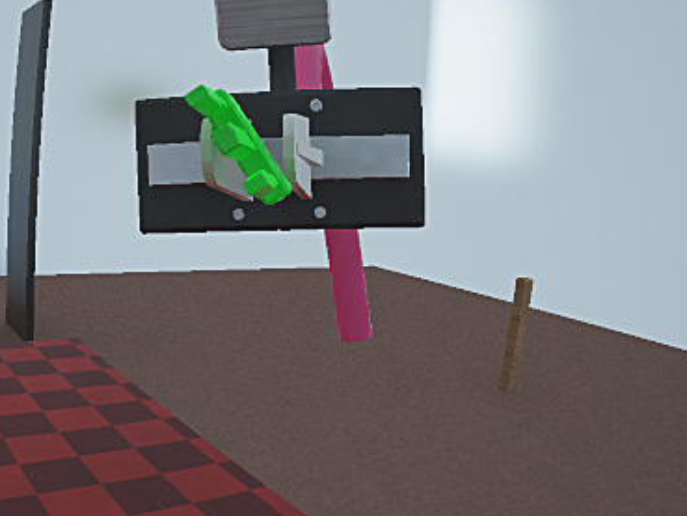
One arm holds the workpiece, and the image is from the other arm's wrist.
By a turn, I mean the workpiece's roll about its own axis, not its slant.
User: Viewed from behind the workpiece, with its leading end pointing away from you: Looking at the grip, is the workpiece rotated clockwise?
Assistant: Yes
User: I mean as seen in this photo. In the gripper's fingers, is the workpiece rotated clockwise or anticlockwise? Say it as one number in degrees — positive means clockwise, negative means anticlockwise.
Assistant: -31.1
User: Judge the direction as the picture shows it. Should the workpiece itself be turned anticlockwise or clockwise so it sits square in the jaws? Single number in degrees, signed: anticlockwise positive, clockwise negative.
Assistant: -31.1
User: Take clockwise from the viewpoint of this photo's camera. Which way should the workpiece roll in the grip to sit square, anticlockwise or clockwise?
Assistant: Clockwise
